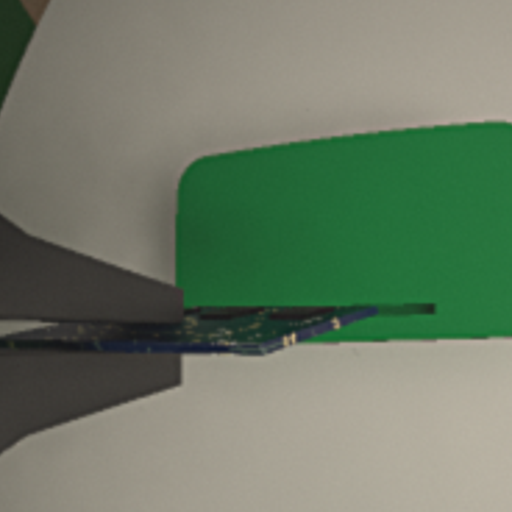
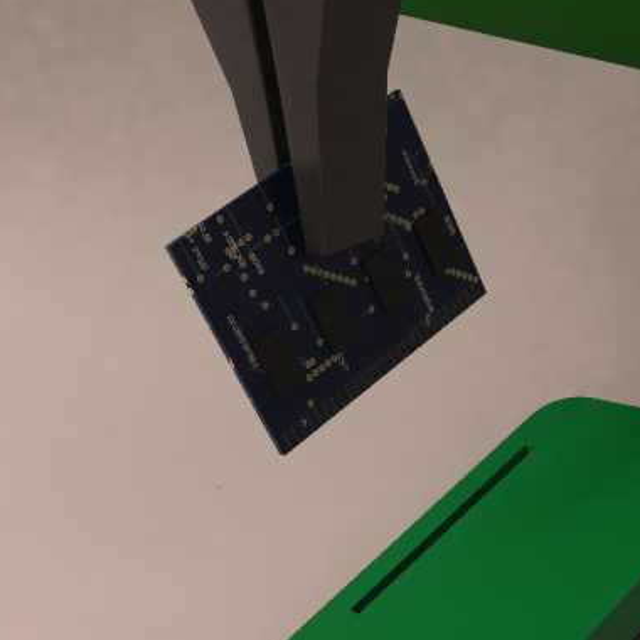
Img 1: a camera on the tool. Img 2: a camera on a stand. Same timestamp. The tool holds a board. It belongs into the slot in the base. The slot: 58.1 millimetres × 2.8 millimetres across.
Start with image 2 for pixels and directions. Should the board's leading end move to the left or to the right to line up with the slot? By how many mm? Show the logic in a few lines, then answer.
Leading end at (388, 371), slot at (446, 525)
Gap along the axis ≈ 39.9 mm
Pushed straight in, it lands at (447, 524)
Its miss has a component of 1.2 px to the right
Scale that way ≈ 4.73 px/mm
Offset = 1.2 / 4.73 = 0.3 mm
Answer: Left, 0.3 mm
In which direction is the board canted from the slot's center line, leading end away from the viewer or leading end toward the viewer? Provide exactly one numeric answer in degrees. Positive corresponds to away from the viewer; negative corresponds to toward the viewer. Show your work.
Leading end at (388, 371)
30 mm back along its center line: (322, 235)
If it were straight, that would be at (335, 234)
The difference has a component of 5.8 px away from the viewer
At about 1.94 px/mm, that's 5.8 / 1.94 = 3.0 mm
Its rear end leans asin(3.0 / 30) = 6° that way, so its leading end points toward the viewer
Answer: -6
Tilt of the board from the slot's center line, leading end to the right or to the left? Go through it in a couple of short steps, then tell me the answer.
Leading end at (388, 371)
30 mm back along its center line: (322, 235)
If it were straight, that would be at (335, 234)
The difference has a component of 12.5 px to the left
At about 5.52 px/mm, that's 12.5 / 5.52 = 2.3 mm
Its rear end leans asin(2.3 / 30) = 4° that way, so its leading end points to the right
Answer: Right
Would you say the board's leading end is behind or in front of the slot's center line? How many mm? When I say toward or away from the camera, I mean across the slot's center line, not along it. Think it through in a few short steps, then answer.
Image 2: leading end at (388, 371), slot at (446, 525)
Image 1: leading end at (246, 310), slot at (326, 312)
Let g be the gap along the axis, d the offset away from image 2's camera, and s the offset to the right in image 2
s ≈ 0.3 mm
In image 2 it looks 32.0 mm out along the axis: 0.8 g + 0.6 d = 32.0
In image 1 it looks -0.2 mm across the axis (down is positive): 0.85 d - 0.53 s = -0.2
Solving: g = 40.0 mm, d = 0.0 mm
Answer: 0.0 mm
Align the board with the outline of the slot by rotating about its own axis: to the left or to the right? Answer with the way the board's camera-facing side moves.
Right
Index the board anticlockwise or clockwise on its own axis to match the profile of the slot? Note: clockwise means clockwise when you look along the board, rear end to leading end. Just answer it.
Anticlockwise
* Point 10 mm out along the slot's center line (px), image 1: (309, 312)
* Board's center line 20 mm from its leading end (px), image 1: (190, 323)
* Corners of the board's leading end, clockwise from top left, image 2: (283, 452), (479, 295), (484, 295), (288, 454)
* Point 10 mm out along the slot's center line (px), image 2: (432, 489)
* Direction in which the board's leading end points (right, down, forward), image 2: [0.45, 0.80, 0.40]
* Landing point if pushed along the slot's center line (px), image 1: (326, 312)
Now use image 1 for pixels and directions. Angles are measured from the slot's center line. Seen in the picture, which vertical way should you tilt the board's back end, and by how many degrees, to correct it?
Up, 7°
